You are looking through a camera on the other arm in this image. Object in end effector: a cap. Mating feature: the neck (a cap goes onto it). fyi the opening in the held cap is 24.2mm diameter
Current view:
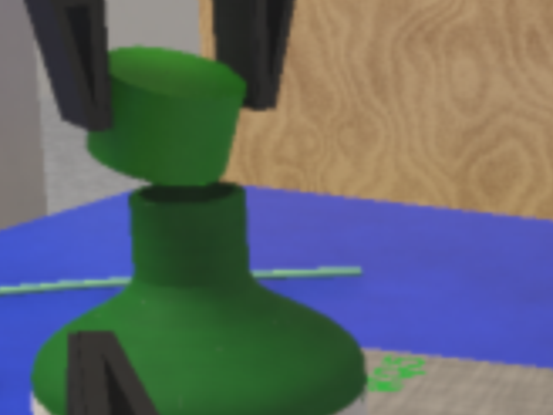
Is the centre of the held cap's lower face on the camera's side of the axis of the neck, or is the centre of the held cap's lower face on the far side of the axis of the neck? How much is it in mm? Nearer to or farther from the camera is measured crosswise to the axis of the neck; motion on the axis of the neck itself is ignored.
Can't tell exactly from this view: somewhere between 5 mm to the camera's side and 9 mm to the far side. I'd look again from closer, or from another side.
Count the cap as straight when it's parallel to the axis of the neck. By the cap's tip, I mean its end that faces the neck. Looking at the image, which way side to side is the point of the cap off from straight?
Left
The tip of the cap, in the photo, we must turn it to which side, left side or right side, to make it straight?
right
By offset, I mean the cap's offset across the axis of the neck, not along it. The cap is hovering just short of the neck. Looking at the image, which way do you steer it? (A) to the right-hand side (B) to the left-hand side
A
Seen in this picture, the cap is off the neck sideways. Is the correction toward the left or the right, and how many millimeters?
Toward the right, 6 mm
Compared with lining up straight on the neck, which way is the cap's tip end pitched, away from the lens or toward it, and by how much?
Away from the lens, 11°
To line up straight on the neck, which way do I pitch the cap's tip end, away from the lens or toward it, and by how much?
Toward the lens, 11°
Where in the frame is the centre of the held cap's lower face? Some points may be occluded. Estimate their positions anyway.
[155, 156]
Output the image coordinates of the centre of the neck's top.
[186, 191]
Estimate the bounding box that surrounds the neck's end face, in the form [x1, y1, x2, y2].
[130, 179, 243, 204]
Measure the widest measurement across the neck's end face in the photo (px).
113
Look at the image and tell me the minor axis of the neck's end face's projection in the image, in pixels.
24
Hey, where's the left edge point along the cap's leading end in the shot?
[85, 144]
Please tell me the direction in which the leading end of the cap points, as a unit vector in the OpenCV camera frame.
[-0.15, 0.91, 0.39]
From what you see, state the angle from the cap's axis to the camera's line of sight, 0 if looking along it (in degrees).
68
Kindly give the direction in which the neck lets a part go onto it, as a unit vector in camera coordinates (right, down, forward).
[0.08, 0.98, 0.19]
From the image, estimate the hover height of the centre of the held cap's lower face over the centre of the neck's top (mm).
8
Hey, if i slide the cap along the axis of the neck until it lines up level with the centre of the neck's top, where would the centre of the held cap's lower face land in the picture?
[158, 195]
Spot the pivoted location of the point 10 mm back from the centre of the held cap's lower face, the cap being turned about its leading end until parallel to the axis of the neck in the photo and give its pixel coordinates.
[152, 105]
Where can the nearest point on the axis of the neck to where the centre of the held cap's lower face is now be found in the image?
[184, 152]
